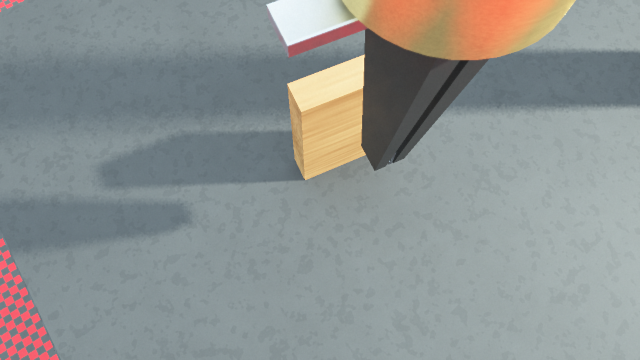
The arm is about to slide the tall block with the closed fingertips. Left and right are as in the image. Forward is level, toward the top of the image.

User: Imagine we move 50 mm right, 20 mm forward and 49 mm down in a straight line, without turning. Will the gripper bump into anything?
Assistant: No.
